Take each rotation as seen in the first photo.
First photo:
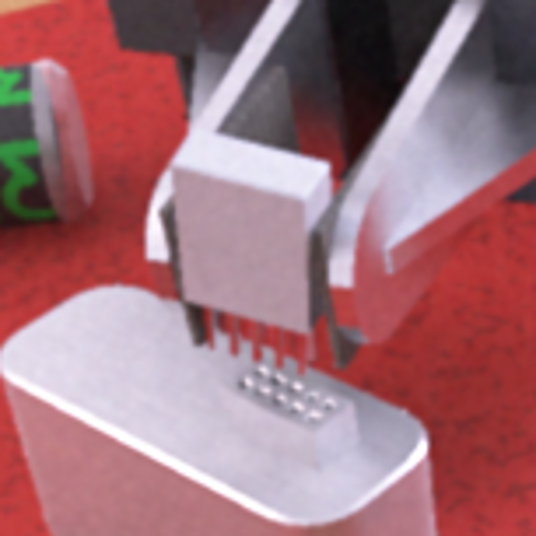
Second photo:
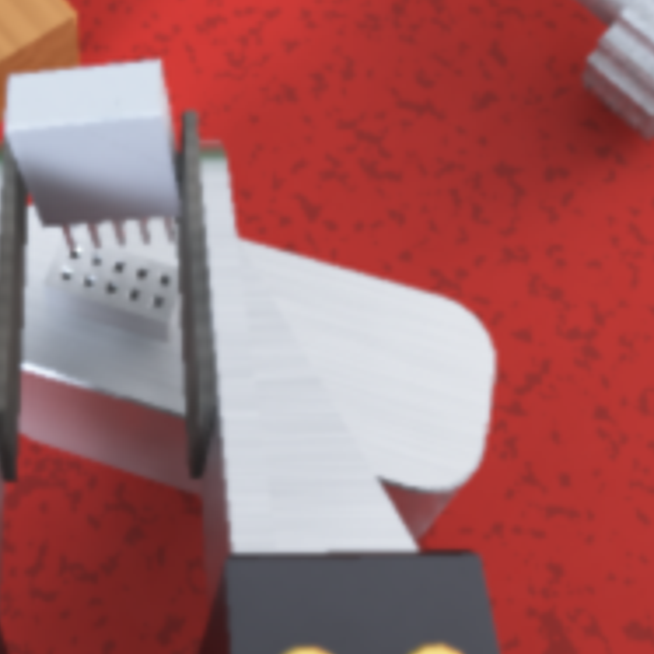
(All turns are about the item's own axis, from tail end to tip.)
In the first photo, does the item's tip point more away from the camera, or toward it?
Away

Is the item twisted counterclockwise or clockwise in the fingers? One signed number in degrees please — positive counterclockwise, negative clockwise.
0
